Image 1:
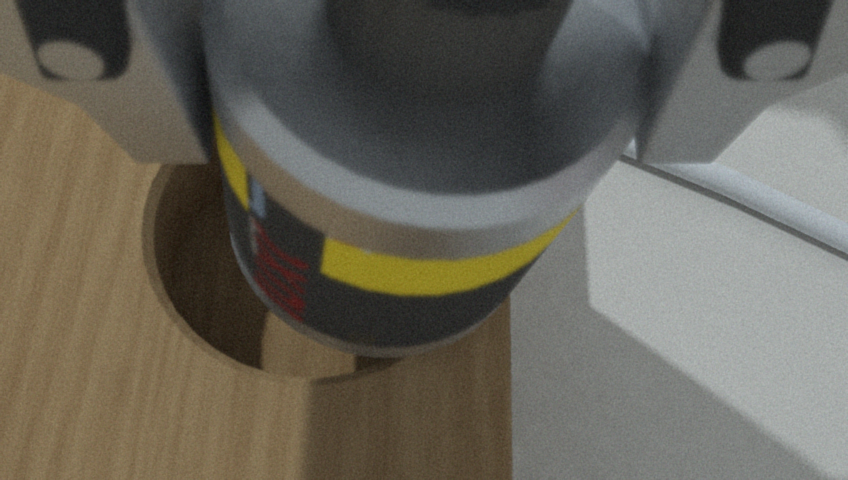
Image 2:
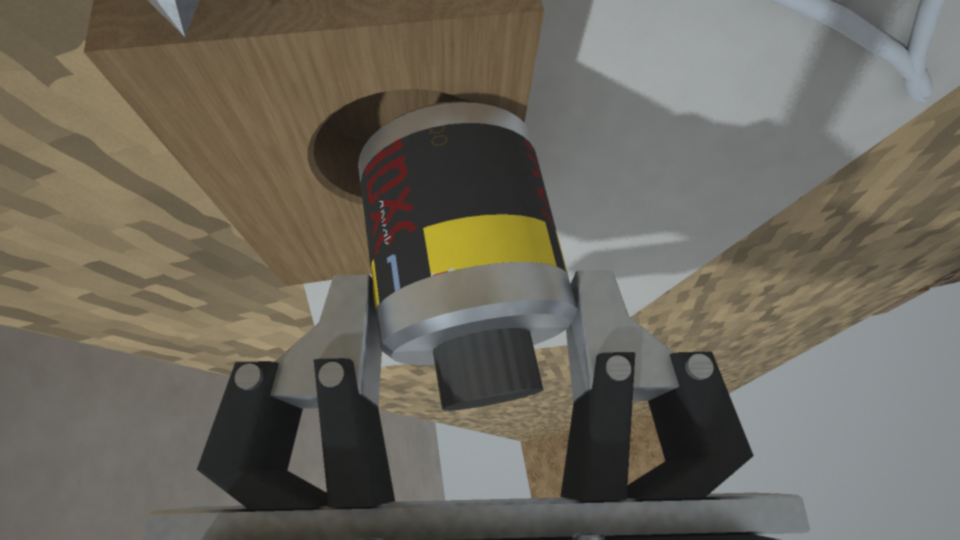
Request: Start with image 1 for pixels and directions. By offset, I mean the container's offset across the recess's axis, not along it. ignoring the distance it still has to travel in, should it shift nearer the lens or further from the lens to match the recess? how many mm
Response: nearer the lens, 2 mm

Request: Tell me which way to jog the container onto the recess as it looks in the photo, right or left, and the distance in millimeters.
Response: Left, 9 millimeters

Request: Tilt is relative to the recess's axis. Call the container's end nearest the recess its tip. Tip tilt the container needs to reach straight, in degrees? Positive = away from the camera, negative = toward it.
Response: -2.9°

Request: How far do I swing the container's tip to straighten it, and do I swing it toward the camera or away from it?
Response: 2.9°, toward the camera

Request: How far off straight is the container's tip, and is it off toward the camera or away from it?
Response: 2.9°, away from the camera
